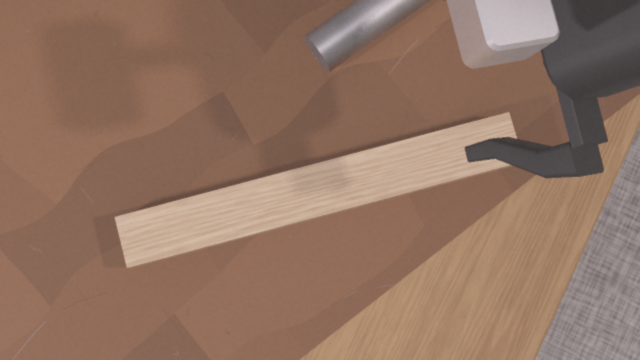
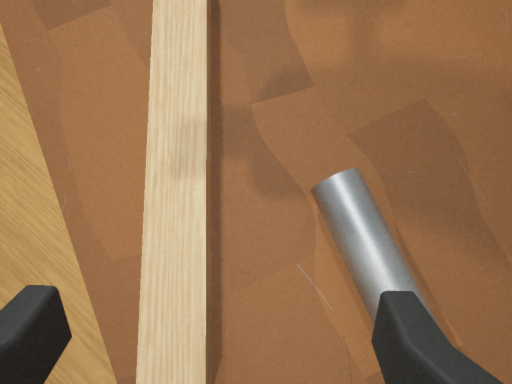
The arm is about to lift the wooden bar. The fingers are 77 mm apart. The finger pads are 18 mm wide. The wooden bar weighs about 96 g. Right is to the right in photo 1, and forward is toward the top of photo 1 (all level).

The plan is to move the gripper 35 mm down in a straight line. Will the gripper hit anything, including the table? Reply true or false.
false
